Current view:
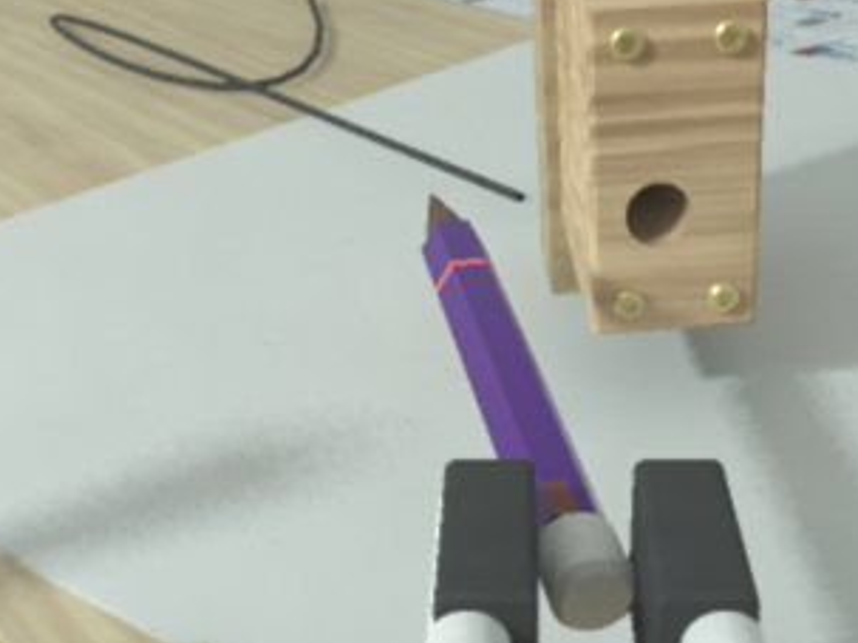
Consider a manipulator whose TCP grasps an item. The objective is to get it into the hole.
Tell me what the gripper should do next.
Swing the item's tail end 7 degrees left and 7 degrees towards the camera, pivoting on its leading end. Move the item 32.2 mm right and 12.9 mm away from the camera. Then guide it straight in.
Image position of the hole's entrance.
[658, 214]
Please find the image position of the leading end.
[432, 196]
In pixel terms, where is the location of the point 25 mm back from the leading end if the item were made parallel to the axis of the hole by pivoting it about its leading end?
[435, 257]
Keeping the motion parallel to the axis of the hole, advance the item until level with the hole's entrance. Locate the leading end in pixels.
[431, 190]
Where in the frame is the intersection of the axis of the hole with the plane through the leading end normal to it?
[661, 221]
